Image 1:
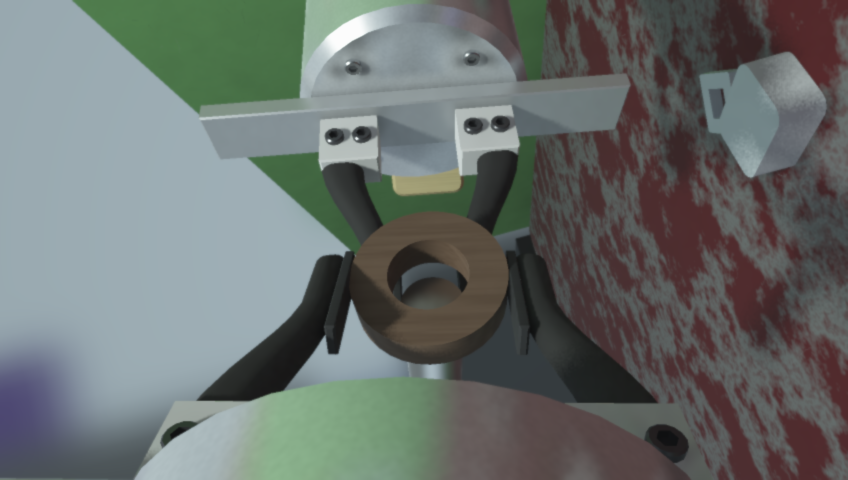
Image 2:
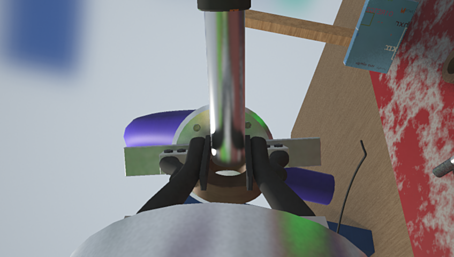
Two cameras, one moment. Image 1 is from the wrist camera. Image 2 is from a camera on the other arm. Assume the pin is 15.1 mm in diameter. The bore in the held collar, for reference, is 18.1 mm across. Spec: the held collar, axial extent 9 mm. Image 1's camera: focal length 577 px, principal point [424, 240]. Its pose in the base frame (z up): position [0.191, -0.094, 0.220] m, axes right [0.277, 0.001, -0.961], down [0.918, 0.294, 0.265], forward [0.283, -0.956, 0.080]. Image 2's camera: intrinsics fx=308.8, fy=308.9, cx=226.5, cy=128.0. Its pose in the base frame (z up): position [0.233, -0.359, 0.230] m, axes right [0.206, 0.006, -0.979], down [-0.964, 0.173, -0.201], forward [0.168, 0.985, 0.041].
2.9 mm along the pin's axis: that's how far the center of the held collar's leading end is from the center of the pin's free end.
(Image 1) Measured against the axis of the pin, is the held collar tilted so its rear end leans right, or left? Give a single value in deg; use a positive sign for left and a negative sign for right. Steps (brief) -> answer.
Leading end at [431, 295]
10 mm back along its center line: [427, 271]
If it were straight, that would be at [430, 270]
The difference has a component of 2.5 px left
At about 4.62 px/mm, that's 2.5 / 4.62 = 0.5 mm
Its rear end leans asin(0.5 / 10) = 3° that way, so its leading end points right
Answer: 3
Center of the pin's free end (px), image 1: [432, 304]
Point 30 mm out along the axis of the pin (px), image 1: [428, 223]
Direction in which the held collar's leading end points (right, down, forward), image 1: [0.09, 0.60, 0.80]
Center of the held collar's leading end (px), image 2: [228, 164]
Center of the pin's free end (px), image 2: [228, 157]
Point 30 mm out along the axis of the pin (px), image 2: [230, 210]
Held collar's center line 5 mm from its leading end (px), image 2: [228, 173]
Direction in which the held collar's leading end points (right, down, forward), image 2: [0.03, -0.90, -0.44]
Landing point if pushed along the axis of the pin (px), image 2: [228, 158]
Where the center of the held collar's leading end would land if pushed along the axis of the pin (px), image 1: [431, 301]
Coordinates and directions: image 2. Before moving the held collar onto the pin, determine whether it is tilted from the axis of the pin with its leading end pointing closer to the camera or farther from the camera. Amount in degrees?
0°
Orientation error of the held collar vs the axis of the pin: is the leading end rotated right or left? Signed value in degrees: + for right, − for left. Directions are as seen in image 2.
3
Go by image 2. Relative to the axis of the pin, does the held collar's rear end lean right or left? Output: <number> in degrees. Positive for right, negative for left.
-3
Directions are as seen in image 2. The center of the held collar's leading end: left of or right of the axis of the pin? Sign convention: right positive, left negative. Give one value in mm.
-0.2
